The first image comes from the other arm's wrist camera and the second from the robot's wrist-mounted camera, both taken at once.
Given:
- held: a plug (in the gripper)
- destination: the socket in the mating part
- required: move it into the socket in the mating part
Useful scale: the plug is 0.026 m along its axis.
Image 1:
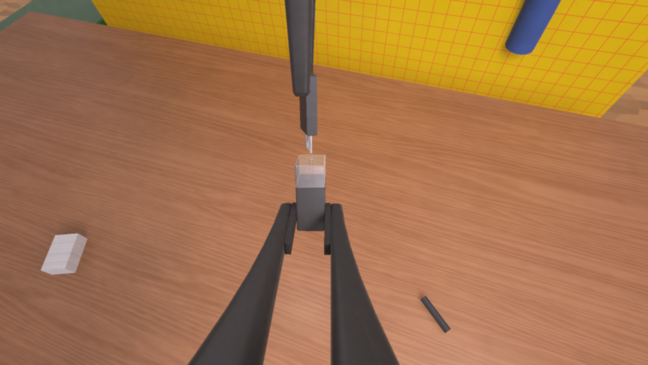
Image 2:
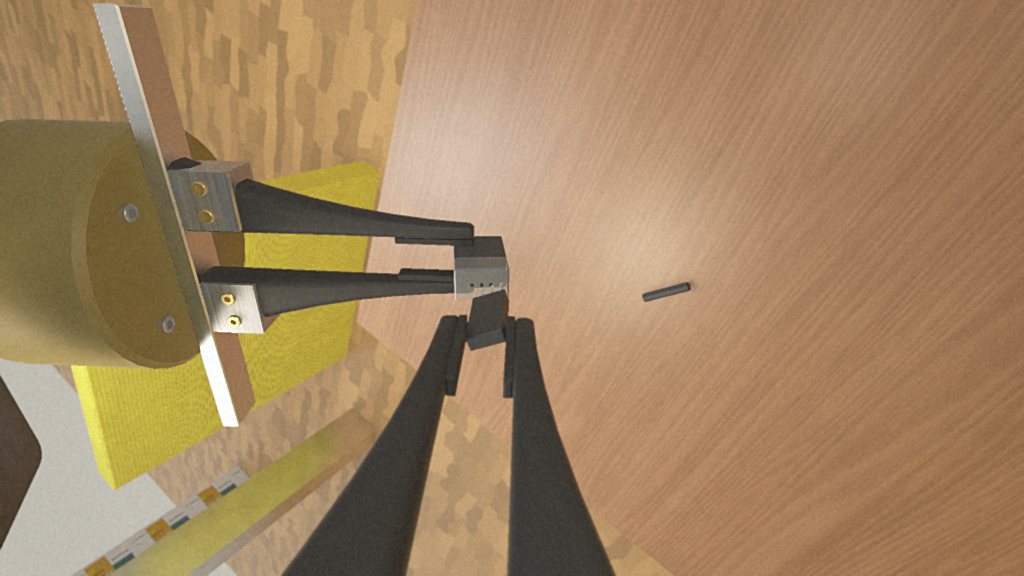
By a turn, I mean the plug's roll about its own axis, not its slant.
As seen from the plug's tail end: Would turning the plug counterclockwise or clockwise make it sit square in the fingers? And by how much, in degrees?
20 degrees clockwise
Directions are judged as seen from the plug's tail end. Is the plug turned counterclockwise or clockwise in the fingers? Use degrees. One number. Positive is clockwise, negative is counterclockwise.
-20
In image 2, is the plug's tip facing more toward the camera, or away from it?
away
